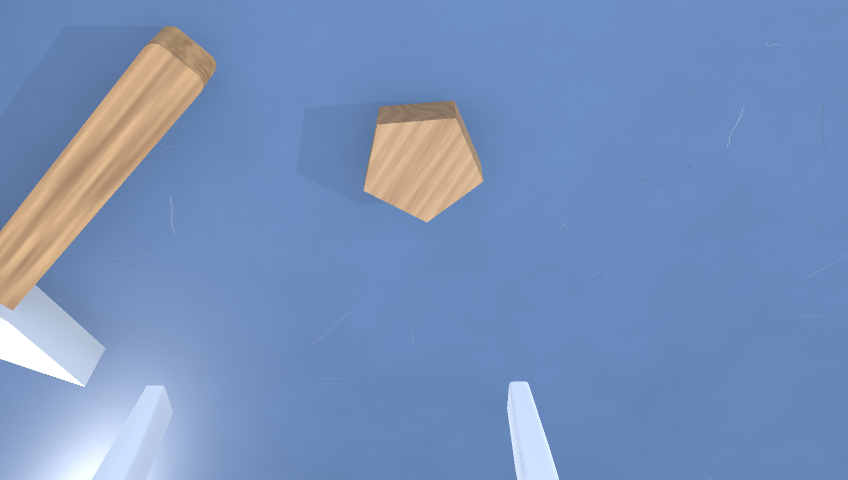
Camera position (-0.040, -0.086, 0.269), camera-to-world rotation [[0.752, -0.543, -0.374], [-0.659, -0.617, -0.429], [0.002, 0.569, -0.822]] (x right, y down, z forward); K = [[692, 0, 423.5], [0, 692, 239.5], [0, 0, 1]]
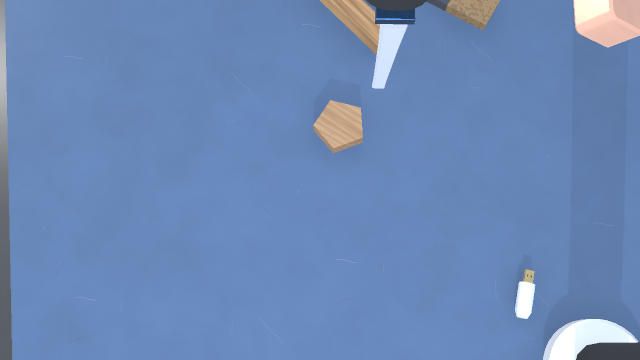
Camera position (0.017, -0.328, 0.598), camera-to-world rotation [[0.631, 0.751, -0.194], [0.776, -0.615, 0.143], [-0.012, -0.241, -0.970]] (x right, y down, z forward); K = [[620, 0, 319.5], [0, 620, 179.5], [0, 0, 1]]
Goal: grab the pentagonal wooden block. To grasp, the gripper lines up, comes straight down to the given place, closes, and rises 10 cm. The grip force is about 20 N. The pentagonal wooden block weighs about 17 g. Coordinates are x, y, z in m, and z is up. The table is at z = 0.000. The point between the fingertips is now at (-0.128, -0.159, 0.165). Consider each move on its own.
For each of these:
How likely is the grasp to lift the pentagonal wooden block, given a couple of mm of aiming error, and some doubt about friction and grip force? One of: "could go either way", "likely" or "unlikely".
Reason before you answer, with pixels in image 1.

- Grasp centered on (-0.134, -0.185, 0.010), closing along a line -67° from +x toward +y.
Open fingertips: (327, 121) and (485, 188)
Their height above the table: 0.010 m
Way in: clear.
The fingers overlap it by 0.007 m from their tips.
Width at the pads: 0.046 m
Once gripped, the pads press on it about 20° from head-on.
Weight: about 17 g
Center of mass: (421, 159), 0.001 m horizontally from the middle of where it's gripped
The pads can hold that.
Answer: likely

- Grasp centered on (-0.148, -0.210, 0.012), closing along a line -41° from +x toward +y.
Open fingertips: (341, 216) and (506, 214)
Their height above the table: 0.012 m
Way in: clear.
The fingers overlap it by 0.006 m from their tips.
They meet a corner or a slope.
That's too steep for friction to hold.
Answer: unlikely
